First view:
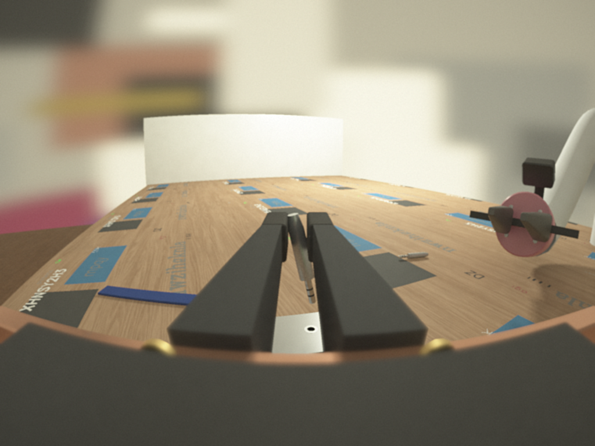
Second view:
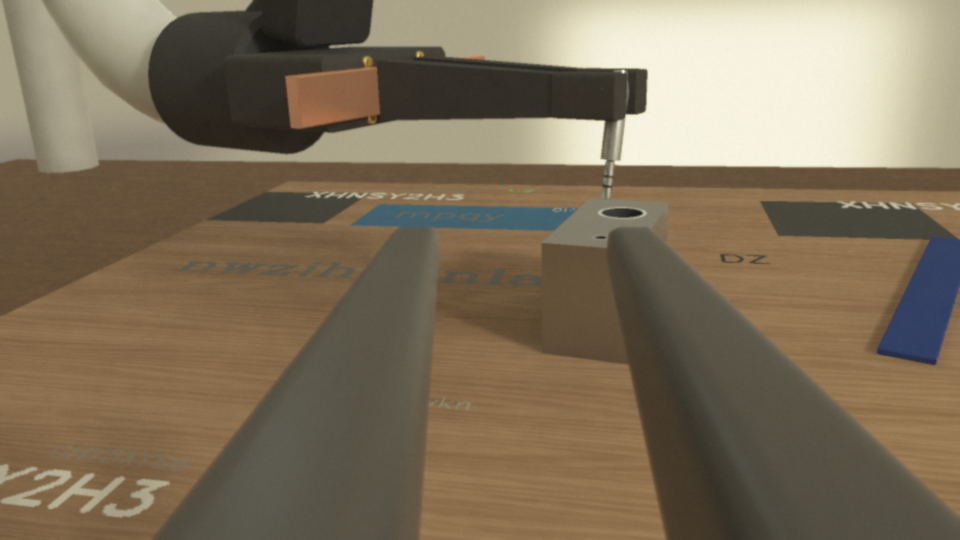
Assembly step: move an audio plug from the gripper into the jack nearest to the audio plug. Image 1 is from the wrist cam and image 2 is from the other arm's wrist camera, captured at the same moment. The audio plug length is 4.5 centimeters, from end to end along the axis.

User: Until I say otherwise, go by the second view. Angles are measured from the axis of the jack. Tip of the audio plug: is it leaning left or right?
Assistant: Left.

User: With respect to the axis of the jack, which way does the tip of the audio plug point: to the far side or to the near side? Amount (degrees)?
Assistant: Near side, 11 degrees

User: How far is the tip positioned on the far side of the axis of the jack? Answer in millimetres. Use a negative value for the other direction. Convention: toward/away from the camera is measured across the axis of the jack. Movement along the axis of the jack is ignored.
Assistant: -1
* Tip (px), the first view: [312, 302]
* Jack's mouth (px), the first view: [311, 329]
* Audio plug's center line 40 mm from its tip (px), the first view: [295, 225]
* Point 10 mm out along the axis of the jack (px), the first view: [311, 312]
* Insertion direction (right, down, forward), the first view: [0.00, 0.97, 0.23]
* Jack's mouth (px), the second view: [600, 237]
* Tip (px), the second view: [605, 199]
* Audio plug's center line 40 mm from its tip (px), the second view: [618, 86]
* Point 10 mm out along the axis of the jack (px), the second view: [601, 211]
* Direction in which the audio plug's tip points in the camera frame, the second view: [-0.09, 0.99, 0.14]
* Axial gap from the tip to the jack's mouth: 15 mm
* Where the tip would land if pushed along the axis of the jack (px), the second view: [605, 238]
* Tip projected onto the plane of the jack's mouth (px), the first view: [312, 327]
